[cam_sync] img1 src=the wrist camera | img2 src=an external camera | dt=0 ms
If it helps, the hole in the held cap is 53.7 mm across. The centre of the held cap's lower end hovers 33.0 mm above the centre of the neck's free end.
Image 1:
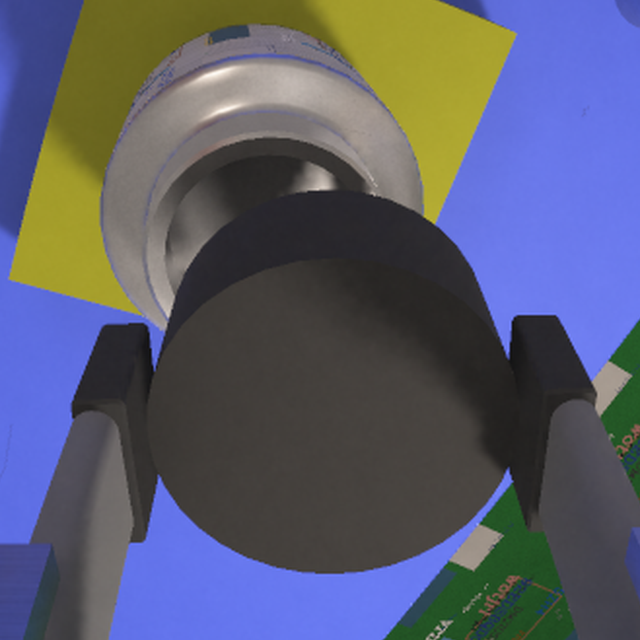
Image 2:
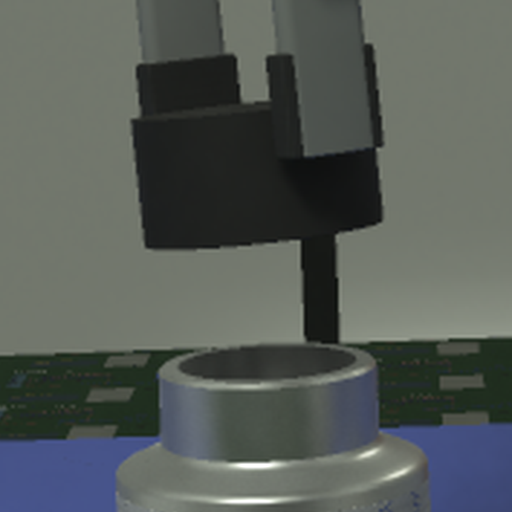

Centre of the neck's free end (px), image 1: (269, 255)
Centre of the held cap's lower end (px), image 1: (329, 340)
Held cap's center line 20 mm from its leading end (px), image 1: (332, 397)
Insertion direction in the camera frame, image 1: [-0.14, -0.50, 0.85]
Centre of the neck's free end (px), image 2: (267, 362)
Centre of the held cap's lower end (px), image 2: (264, 233)
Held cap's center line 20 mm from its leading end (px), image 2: (255, 150)
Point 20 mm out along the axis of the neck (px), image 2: (263, 281)
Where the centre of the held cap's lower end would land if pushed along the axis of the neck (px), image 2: (270, 370)
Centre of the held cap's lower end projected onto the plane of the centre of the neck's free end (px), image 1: (311, 272)
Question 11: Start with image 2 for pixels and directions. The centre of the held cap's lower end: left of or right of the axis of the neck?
Right
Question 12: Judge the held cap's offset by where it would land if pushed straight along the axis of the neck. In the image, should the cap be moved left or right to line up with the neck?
Left
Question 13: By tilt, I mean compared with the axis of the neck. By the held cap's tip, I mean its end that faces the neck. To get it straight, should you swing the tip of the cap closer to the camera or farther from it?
farther
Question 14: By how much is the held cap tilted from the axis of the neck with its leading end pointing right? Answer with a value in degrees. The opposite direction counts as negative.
4
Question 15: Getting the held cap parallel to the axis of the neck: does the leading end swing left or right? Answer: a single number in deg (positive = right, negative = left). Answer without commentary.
-4
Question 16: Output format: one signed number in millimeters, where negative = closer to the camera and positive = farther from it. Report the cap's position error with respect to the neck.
-9.8
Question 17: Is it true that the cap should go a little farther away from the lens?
Yes
